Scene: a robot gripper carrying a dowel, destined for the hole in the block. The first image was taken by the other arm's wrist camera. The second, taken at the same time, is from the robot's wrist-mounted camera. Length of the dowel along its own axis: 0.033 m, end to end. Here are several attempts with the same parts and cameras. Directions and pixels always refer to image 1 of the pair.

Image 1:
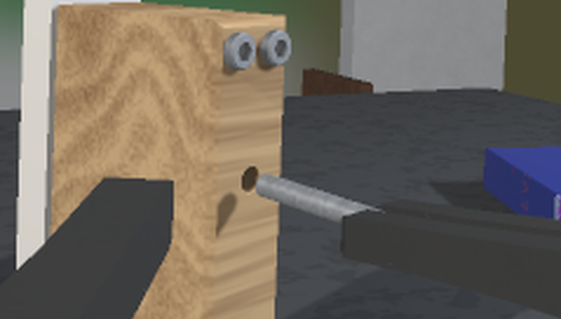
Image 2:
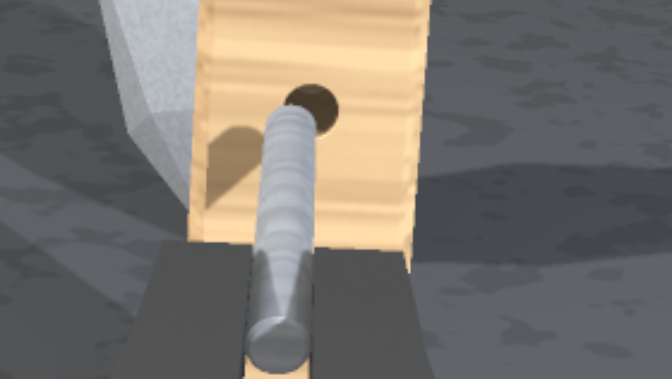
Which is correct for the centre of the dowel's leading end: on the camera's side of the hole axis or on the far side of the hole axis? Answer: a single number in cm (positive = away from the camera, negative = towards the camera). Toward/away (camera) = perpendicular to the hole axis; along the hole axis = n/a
-0.15
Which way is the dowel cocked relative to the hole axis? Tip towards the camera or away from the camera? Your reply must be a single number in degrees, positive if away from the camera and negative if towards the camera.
-1.7
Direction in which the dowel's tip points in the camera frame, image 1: [-0.86, -0.17, 0.49]

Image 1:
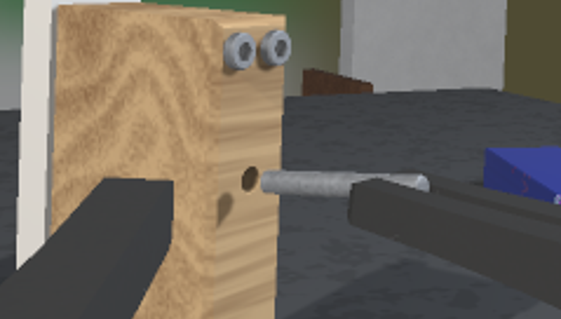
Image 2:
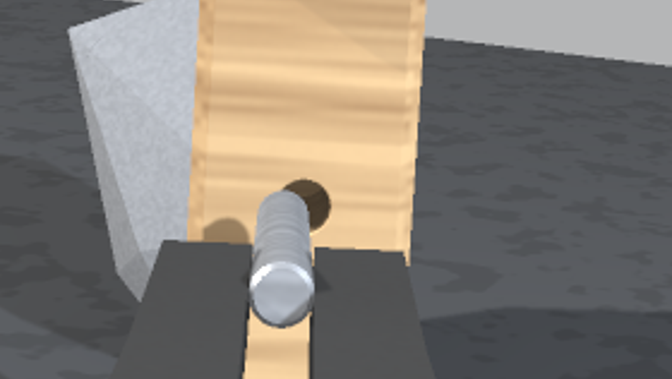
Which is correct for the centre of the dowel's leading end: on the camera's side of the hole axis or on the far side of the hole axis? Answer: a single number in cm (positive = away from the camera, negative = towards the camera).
-0.18
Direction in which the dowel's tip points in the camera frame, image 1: [-0.87, 0.05, 0.49]

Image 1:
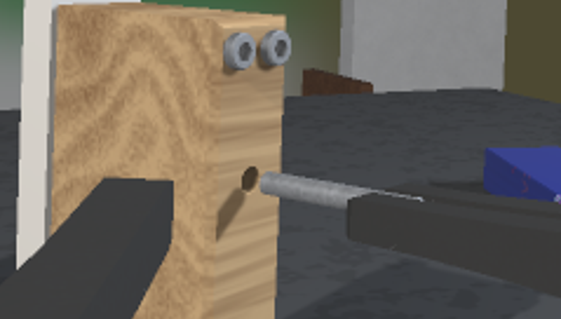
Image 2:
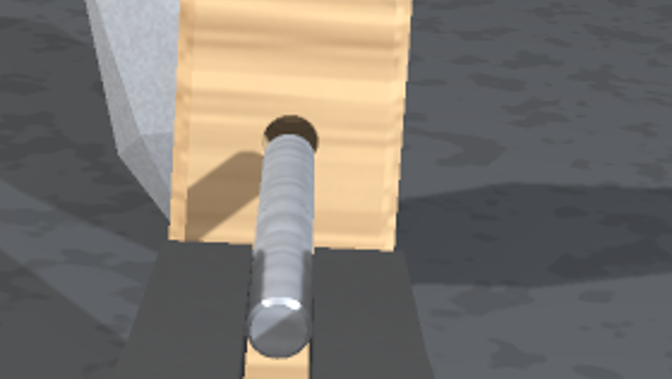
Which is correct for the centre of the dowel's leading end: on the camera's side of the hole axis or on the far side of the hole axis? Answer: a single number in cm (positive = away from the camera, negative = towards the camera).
0.00
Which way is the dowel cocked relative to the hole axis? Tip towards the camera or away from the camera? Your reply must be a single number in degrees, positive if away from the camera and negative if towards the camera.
0.0
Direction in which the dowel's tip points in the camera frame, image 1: [-0.87, -0.06, 0.49]

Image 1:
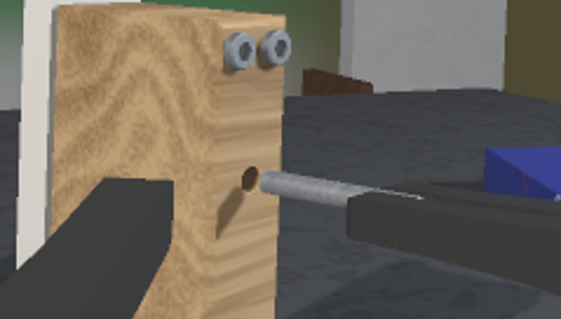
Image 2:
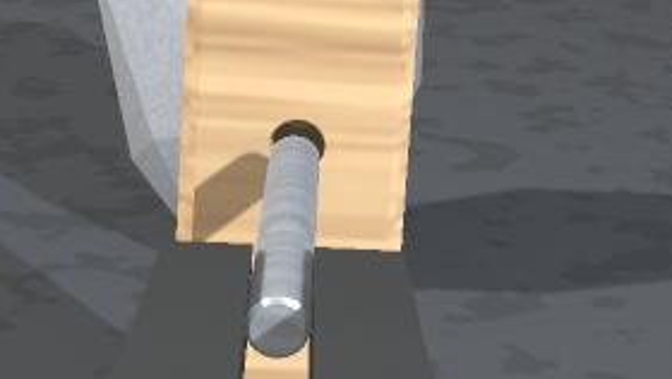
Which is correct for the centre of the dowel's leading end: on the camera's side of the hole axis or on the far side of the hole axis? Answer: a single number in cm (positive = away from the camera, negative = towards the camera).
-0.02
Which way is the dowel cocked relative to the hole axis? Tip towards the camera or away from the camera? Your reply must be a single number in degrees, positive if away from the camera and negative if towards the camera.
0.2
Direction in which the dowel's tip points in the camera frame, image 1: [-0.87, -0.05, 0.50]
